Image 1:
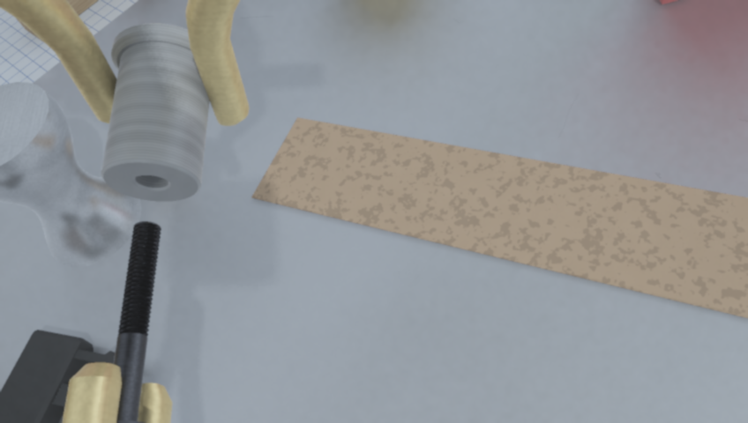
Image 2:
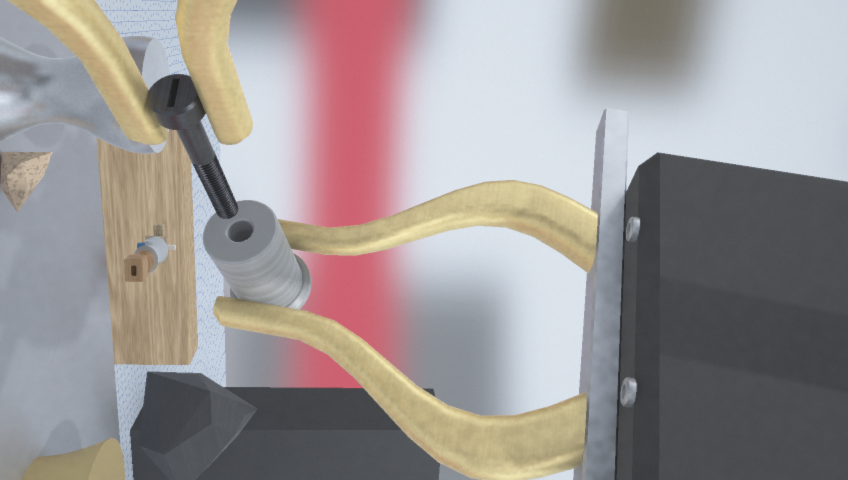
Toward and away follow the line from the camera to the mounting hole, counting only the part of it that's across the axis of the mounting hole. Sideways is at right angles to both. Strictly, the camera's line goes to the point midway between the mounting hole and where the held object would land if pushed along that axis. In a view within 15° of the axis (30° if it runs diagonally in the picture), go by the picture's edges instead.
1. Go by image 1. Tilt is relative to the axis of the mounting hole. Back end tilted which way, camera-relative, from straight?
Toward the camera.
